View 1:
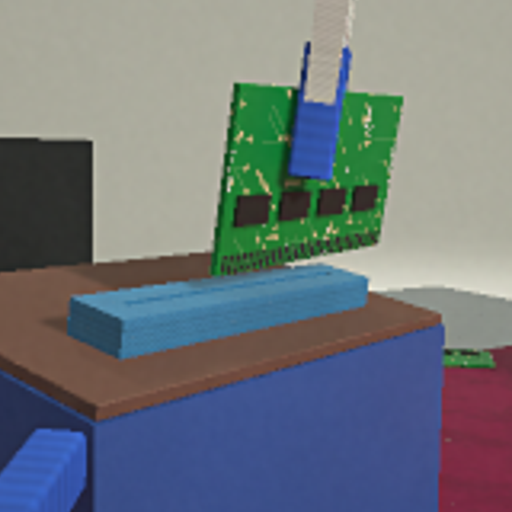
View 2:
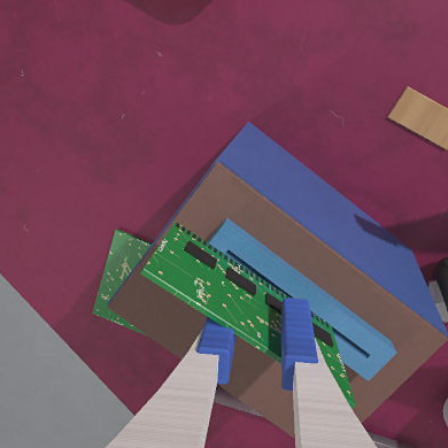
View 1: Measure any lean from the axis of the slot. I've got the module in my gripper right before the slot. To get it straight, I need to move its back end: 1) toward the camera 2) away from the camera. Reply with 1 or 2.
2
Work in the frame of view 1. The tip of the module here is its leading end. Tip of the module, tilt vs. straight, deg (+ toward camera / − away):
-2°
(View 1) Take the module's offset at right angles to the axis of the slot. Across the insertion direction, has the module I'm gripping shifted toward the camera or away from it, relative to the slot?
It has shifted away from the camera.
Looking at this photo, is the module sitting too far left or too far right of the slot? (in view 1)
It's sitting too far right.
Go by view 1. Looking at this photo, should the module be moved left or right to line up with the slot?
It should be moved left.
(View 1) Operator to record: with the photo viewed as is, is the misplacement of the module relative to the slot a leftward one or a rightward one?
Rightward
